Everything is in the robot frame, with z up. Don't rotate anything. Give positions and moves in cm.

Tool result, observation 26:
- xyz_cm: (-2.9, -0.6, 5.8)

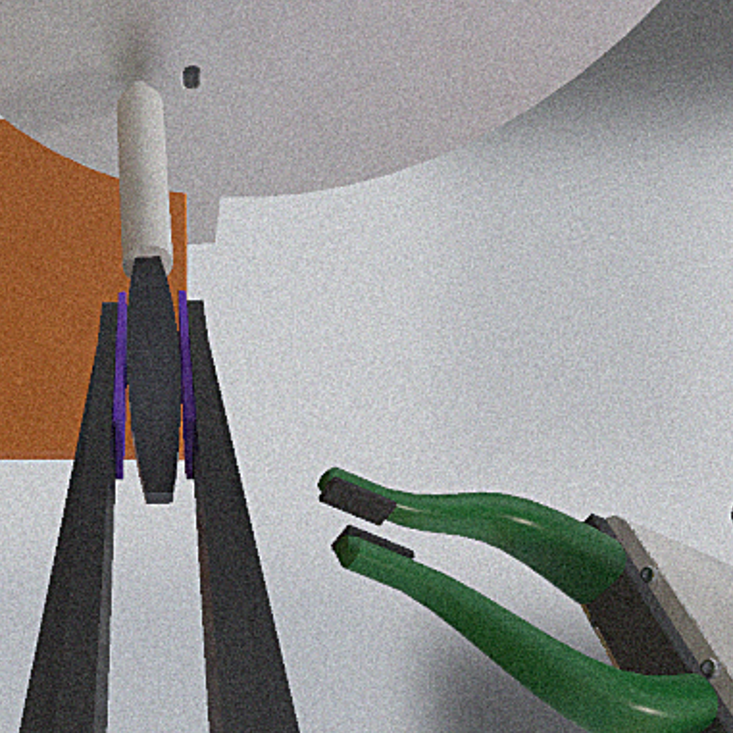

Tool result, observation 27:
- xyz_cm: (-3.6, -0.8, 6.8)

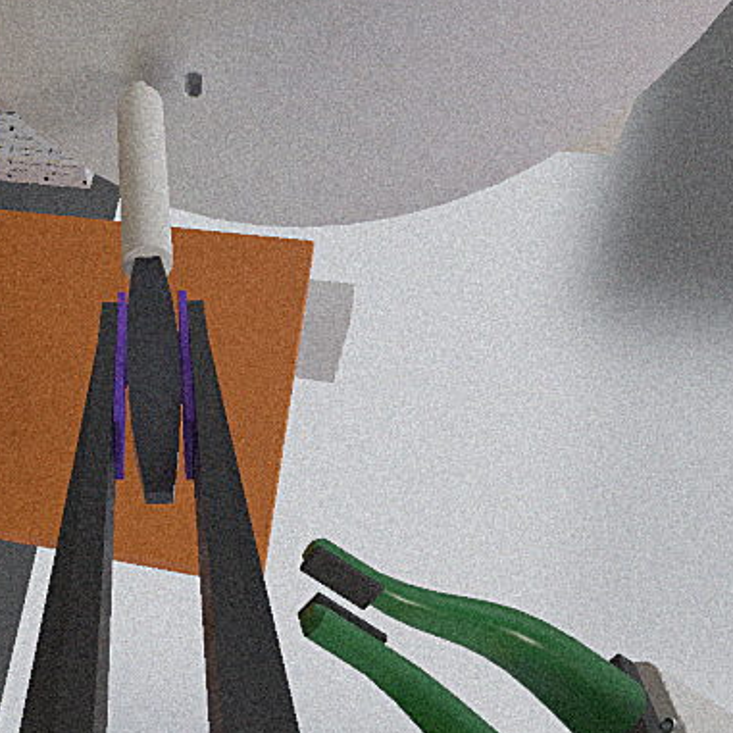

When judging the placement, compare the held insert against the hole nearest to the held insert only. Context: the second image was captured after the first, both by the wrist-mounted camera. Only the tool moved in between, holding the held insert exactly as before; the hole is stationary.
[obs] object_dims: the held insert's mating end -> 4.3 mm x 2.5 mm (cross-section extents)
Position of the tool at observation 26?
(-2.9, -0.6, 5.8)
